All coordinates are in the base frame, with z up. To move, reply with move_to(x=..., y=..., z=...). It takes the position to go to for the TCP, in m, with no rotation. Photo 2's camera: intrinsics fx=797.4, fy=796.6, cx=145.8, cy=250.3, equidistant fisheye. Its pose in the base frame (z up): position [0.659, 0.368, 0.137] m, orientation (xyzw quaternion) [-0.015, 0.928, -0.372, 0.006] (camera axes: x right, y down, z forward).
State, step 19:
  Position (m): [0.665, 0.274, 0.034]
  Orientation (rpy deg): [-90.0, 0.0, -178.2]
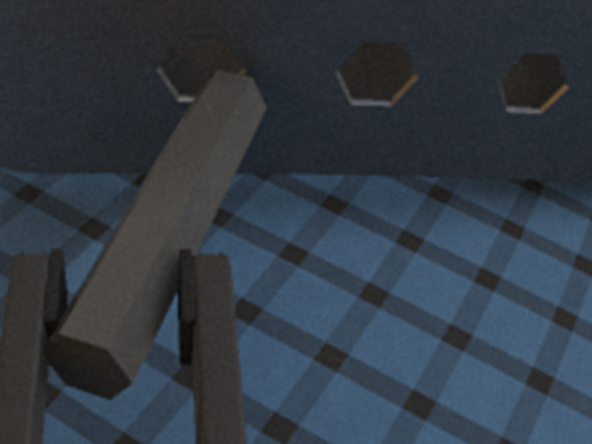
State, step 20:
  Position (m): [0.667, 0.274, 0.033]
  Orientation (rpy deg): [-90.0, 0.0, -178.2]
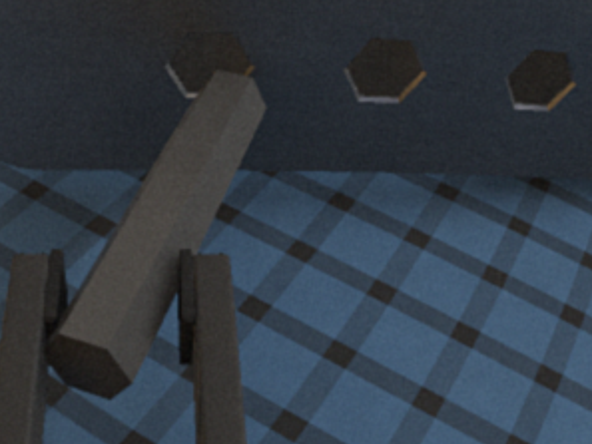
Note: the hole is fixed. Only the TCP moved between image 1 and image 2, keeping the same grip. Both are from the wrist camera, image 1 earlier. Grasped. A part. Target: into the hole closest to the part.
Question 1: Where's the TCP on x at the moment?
0.667 m

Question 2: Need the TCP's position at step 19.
[0.665, 0.274, 0.034]
